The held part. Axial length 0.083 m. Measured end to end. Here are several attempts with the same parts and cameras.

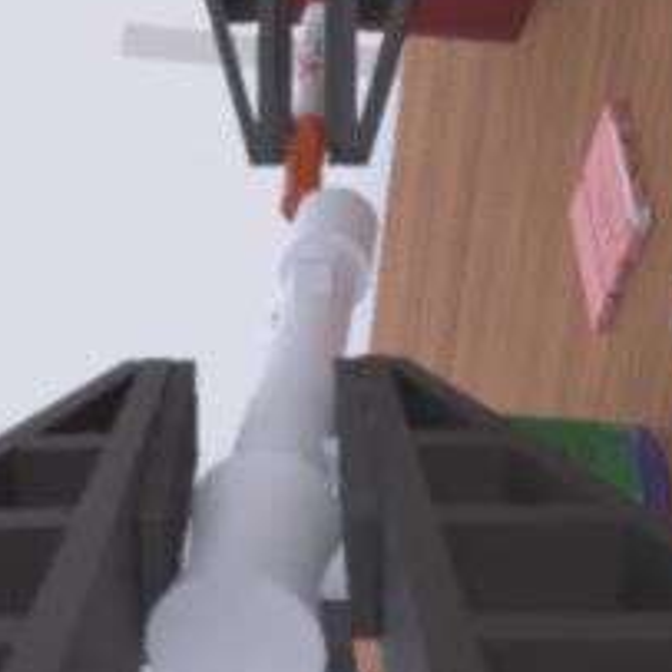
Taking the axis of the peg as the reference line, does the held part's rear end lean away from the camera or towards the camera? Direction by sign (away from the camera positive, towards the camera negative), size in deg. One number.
-1

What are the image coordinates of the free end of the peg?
(300, 207)

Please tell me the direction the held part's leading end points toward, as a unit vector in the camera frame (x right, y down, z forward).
[0.14, -0.31, 0.94]

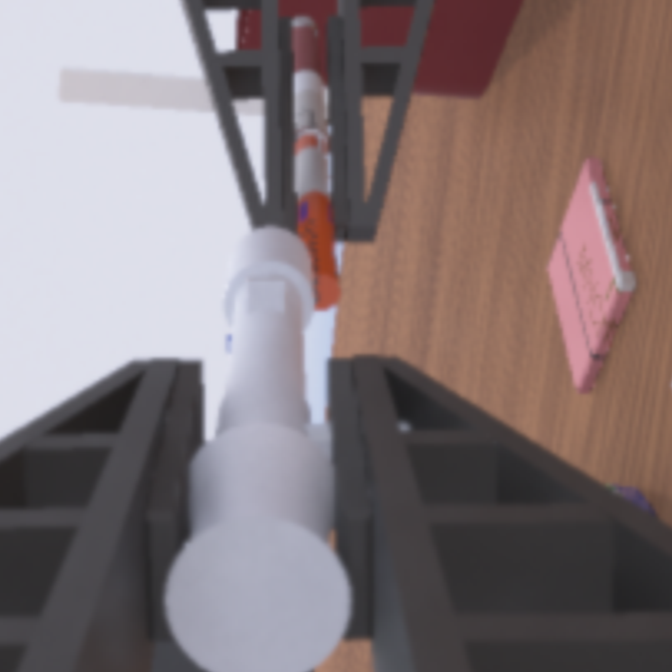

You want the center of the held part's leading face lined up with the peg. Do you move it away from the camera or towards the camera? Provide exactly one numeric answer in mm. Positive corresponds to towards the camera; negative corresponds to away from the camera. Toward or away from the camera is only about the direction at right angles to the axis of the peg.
-4.0

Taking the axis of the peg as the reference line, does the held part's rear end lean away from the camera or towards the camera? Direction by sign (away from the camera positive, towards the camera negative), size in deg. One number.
-7

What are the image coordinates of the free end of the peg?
(320, 292)

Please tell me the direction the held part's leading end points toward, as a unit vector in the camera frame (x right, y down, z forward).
[0.02, -0.20, 0.98]

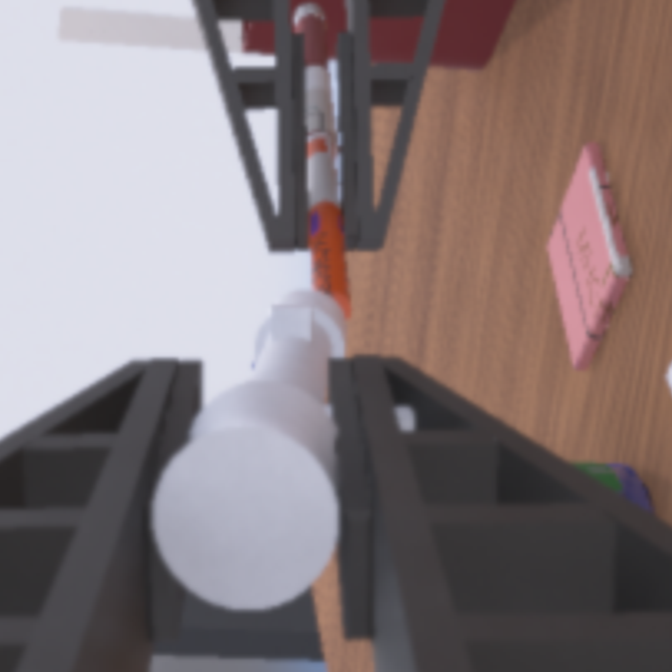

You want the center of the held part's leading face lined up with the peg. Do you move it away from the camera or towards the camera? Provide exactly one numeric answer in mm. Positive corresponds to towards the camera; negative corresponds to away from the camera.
-2.9

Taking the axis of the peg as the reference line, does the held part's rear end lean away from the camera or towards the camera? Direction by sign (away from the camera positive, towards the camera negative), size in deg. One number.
-19

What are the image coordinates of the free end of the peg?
(332, 310)

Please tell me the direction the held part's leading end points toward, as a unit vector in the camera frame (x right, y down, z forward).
[0.09, -0.04, 1.00]
